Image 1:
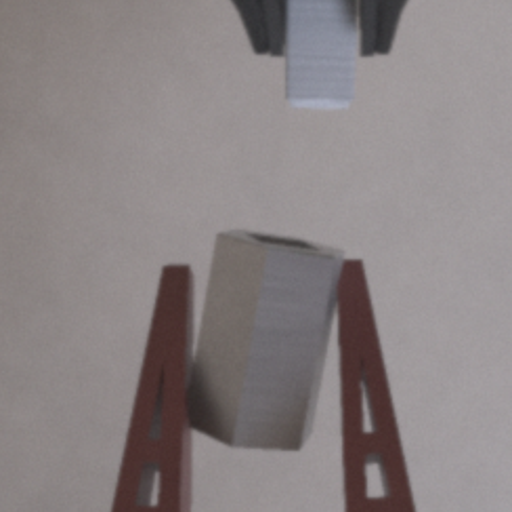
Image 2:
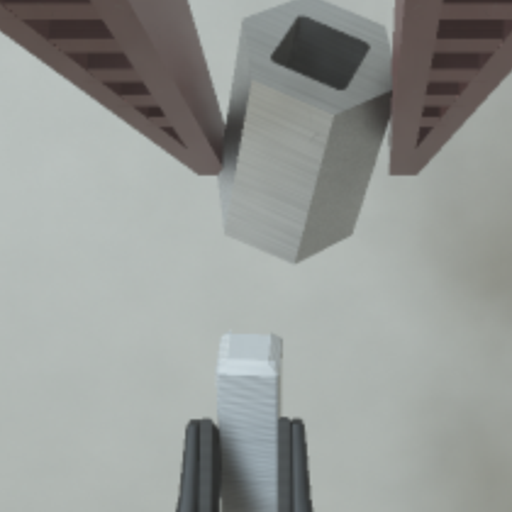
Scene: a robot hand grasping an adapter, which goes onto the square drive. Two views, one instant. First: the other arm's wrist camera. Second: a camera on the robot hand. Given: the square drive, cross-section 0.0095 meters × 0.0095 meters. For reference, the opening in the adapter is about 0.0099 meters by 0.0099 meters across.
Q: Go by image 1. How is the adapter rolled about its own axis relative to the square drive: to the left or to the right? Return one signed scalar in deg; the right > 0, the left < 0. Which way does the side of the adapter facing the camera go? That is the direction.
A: 18.1
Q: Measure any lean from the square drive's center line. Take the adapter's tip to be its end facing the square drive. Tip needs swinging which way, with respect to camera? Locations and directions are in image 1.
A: Toward the camera.
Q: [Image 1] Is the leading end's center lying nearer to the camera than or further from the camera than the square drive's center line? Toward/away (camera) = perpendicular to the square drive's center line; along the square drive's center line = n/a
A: Further
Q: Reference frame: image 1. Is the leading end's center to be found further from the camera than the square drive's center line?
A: Yes
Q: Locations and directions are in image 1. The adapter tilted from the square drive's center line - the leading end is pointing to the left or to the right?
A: Right
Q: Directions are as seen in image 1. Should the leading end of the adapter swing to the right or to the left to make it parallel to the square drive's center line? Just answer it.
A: Left
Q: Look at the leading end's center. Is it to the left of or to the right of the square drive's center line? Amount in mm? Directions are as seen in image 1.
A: 5 mm left
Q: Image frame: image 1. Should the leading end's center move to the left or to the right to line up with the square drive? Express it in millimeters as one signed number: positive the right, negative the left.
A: 5
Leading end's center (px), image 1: (283, 241)
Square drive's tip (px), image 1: (319, 102)
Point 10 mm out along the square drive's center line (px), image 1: (317, 170)
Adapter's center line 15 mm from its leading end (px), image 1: (265, 338)
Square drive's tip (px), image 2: (249, 346)
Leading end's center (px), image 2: (284, 207)
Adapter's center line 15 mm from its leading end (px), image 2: (301, 133)
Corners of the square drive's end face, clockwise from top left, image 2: (226, 329), (276, 331), (273, 364), (221, 362)
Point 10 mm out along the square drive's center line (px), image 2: (248, 293)
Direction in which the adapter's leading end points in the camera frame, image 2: [-0.21, 0.55, 0.81]
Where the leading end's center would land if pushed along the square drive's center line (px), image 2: (283, 332)
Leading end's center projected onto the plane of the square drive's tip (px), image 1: (284, 95)
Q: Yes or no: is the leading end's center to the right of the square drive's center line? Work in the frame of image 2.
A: Yes
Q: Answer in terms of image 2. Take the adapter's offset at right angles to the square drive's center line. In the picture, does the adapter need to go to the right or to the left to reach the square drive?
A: It needs to go to the left.
